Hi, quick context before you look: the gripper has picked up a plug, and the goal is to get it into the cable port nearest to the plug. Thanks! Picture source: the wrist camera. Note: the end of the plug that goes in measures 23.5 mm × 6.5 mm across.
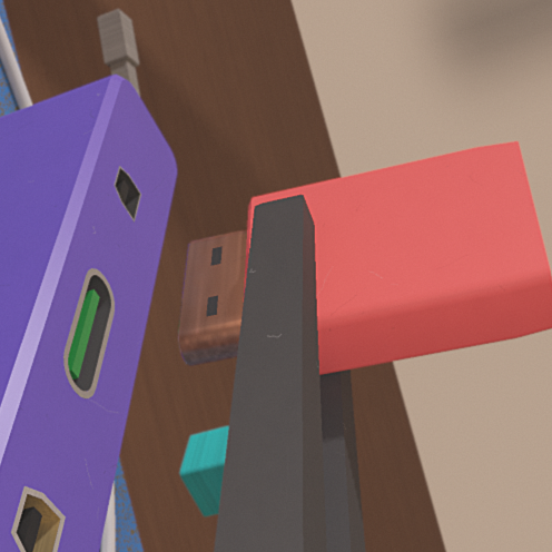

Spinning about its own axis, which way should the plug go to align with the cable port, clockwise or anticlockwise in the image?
It should go clockwise.
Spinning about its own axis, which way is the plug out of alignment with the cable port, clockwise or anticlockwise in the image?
It's out anticlockwise.
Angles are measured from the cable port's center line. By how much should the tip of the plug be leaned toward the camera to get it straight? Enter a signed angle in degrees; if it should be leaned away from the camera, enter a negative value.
-4°
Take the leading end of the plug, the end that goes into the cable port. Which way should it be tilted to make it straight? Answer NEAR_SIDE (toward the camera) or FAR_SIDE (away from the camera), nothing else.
FAR_SIDE
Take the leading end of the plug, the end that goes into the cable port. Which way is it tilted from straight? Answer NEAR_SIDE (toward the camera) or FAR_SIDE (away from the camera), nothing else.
NEAR_SIDE
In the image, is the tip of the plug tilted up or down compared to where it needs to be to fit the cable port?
up
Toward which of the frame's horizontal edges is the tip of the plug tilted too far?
Toward the top edge
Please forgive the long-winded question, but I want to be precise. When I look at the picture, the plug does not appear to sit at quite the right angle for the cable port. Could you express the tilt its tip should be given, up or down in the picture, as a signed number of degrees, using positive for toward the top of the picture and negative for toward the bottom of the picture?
-5°
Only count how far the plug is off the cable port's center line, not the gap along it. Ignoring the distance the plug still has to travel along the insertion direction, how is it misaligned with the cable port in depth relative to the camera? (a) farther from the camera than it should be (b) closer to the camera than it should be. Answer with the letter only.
b
